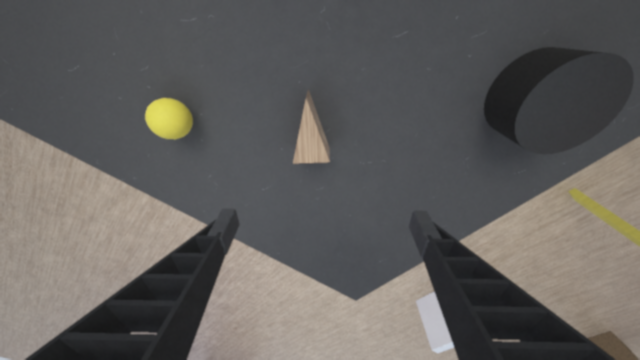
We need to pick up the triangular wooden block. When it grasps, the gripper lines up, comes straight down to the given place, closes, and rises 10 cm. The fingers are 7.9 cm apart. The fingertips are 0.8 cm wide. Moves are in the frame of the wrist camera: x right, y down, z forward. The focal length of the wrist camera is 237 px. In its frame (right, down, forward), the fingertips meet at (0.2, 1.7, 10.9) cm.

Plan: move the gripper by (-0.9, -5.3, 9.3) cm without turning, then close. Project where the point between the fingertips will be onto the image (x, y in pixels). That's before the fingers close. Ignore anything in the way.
(311, 137)

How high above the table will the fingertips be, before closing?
1.6 cm

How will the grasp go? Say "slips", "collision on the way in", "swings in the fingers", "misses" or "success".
success

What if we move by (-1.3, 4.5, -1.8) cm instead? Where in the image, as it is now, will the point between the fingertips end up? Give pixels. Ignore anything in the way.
(289, 341)

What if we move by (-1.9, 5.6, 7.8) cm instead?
(298, 273)

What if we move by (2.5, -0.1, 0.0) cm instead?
(378, 215)

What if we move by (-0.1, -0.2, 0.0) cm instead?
(321, 212)

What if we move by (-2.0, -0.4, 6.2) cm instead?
(294, 199)

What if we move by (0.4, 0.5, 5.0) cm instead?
(328, 213)

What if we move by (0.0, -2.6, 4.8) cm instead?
(322, 166)

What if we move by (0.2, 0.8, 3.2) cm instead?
(326, 222)
